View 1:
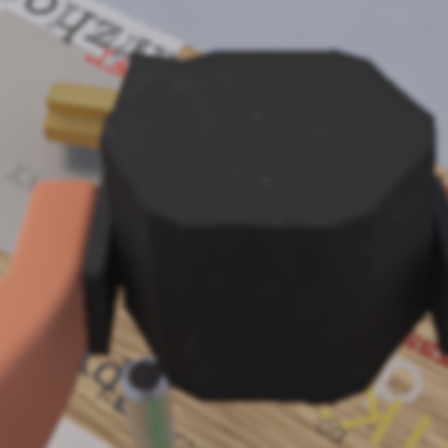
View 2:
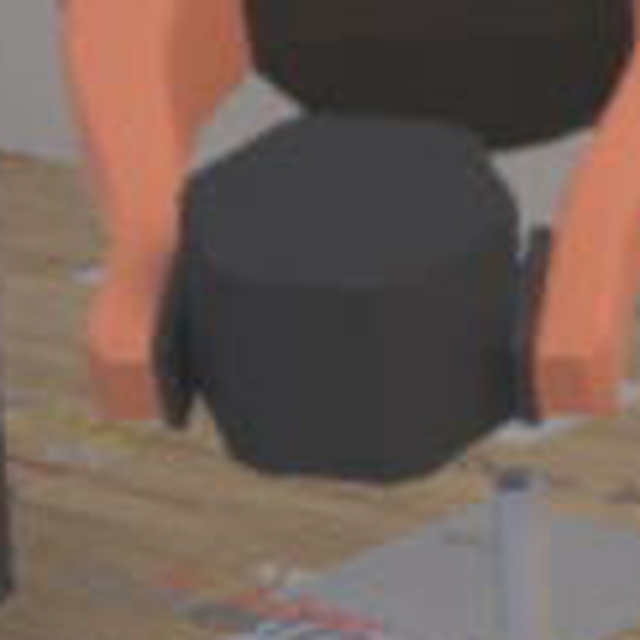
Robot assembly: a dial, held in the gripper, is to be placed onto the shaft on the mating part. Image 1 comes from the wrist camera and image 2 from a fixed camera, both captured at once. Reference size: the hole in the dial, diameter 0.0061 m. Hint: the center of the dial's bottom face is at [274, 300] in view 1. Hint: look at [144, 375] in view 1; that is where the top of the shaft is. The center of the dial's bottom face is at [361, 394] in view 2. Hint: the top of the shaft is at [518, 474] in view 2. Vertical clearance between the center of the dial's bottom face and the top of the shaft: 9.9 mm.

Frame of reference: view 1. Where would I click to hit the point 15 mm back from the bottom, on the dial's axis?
[270, 194]
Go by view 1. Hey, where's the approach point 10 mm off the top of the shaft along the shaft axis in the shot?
[138, 334]
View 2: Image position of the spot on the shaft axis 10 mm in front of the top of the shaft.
[513, 380]
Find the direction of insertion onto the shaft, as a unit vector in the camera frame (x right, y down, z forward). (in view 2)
[0.07, 0.96, 0.28]
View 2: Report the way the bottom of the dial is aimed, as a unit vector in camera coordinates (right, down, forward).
[0.07, 0.83, 0.56]
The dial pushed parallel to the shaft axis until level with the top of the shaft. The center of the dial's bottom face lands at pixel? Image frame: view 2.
[367, 487]
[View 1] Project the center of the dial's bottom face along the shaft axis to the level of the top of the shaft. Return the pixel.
[272, 342]
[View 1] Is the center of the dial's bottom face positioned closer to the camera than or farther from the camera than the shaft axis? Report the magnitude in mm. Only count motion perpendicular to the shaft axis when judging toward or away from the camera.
3.4 mm farther
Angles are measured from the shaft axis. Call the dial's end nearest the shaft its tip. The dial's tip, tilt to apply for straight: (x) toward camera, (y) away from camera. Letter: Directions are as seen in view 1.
y
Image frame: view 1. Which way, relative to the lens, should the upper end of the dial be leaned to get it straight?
Toward the lens
